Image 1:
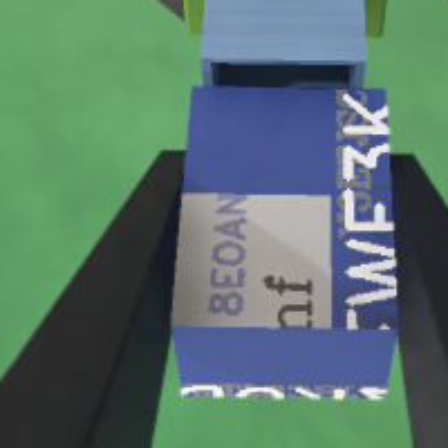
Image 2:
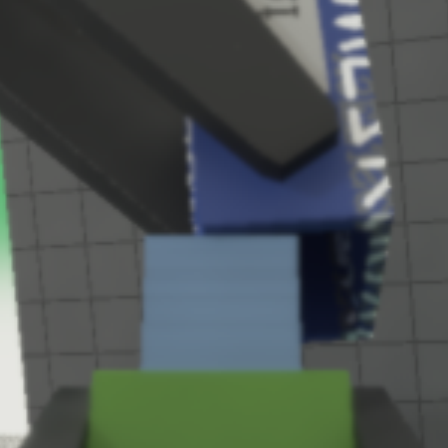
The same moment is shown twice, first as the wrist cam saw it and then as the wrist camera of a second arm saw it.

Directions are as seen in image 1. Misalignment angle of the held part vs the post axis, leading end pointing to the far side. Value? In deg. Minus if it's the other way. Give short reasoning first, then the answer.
Leading end at (288, 129)
30 mm back along its center line: (284, 349)
If it were straight, that would be at (284, 357)
The difference has a component of 6.7 px to the near side
At about 3.11 px/mm, that's 6.7 / 3.11 = 2.2 mm
Its tail end leans asin(2.2 / 30) = 4° that way, so its leading end points to the far side
Answer: +4
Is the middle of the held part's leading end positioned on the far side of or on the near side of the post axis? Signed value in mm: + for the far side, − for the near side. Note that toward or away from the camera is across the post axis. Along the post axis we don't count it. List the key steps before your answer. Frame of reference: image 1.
Image 1: leading end at (288, 129), post at (283, 93)
Image 2: leading end at (292, 287), post at (221, 290)
Let g be the gap along the axis, d the offset away from image 1's camera, and s the offset to the right in image 1
s ≈ 0.7 mm
In image 1 it looks 4.7 mm out along the axis: 0.84 g + 0.55 d = 4.7
In image 2 it looks 7.3 mm across the axis (right is positive): 1.0 d = 7.3
Solving: g = 0.8 mm, d = 7.3 mm
Answer: +7.3
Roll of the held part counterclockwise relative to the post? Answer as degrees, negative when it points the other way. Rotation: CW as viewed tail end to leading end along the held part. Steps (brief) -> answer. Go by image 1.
Across its leading end, its midline runs from (195, 128) to (380, 131)
Matched to the post, that would run from (195, 128) to (380, 131)
So it's rolled about 0°
Answer: 0
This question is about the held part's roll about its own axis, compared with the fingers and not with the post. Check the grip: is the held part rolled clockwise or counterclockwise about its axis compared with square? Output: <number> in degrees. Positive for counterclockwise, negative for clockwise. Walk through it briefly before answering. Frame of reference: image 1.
Across its leading end, its midline runs from (195, 128) to (380, 131)
Square in the fingers, that would run from (195, 128) to (380, 131)
So it's rolled about 0°
Answer: 0
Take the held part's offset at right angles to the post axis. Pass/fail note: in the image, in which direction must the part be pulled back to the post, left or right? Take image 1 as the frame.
Left
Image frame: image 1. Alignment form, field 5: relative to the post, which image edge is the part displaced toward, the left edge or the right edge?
Right edge
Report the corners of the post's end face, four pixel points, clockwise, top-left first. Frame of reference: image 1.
(200, 58), (366, 61), (358, 125), (206, 123)
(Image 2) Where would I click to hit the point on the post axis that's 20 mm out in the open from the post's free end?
(221, 136)
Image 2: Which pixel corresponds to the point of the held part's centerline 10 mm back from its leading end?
(283, 208)
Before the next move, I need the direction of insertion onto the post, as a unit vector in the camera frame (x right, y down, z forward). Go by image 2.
[0.00, 0.84, -0.55]
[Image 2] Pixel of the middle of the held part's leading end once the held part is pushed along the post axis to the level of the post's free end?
(292, 294)
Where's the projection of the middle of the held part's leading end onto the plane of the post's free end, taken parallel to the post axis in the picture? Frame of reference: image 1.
(288, 124)
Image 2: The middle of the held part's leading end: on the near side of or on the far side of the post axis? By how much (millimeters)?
Far side, 0.9 mm
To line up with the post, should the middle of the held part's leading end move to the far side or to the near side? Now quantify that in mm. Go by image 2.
Near side, 0.9 mm
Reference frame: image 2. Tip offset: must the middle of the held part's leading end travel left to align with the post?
Yes
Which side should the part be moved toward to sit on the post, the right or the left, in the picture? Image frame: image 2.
left
